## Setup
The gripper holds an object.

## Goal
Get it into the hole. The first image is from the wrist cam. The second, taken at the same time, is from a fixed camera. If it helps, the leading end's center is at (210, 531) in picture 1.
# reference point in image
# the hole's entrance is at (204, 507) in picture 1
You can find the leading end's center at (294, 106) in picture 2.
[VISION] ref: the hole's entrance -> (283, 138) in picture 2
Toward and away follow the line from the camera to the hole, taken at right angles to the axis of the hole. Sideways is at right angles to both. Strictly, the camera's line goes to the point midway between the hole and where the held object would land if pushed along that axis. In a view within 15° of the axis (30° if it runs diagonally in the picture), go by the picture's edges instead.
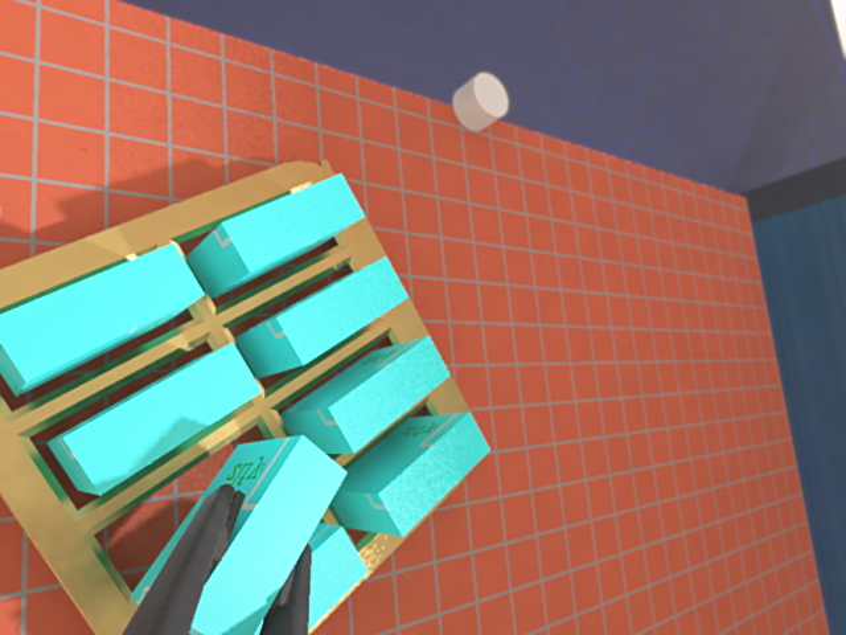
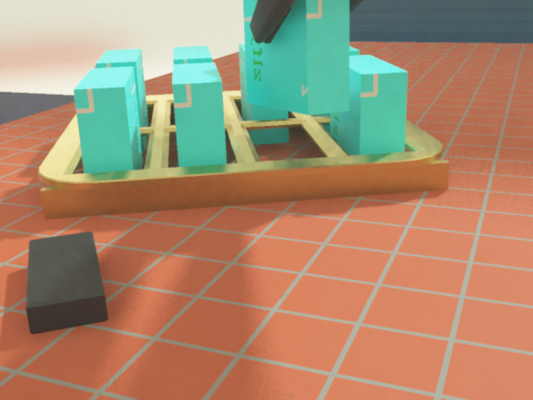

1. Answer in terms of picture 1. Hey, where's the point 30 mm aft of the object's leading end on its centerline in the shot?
(262, 536)

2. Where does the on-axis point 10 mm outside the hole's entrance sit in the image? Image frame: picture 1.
(215, 509)

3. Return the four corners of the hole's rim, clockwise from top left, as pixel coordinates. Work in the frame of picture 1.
(94, 535), (258, 423), (294, 484), (140, 605)

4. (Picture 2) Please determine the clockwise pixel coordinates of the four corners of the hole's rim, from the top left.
(245, 124), (301, 120), (329, 155), (261, 159)

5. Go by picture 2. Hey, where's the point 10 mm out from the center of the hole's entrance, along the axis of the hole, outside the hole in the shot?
(282, 109)

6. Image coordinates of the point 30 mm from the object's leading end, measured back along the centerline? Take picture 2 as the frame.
(292, 14)

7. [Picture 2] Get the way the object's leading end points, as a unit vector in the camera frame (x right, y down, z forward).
[0.03, 0.96, 0.26]

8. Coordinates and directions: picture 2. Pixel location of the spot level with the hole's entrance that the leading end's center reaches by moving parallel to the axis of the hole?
(295, 140)

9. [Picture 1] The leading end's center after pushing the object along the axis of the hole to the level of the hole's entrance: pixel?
(197, 527)

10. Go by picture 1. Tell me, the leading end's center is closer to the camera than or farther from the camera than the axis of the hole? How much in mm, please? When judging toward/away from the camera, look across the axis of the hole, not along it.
0 mm

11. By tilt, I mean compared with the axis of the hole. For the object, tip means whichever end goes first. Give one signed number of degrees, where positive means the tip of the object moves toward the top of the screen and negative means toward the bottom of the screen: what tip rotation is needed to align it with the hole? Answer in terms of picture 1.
3

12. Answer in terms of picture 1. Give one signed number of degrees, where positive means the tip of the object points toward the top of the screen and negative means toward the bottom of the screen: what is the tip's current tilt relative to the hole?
-3

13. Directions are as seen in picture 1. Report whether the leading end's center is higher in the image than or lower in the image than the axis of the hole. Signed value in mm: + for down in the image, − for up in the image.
5

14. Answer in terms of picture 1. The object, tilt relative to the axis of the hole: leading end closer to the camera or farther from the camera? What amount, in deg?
closer, 3°

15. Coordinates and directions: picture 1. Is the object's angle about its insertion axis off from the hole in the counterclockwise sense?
Yes.

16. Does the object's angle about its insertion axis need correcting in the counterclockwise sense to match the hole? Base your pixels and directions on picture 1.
No.
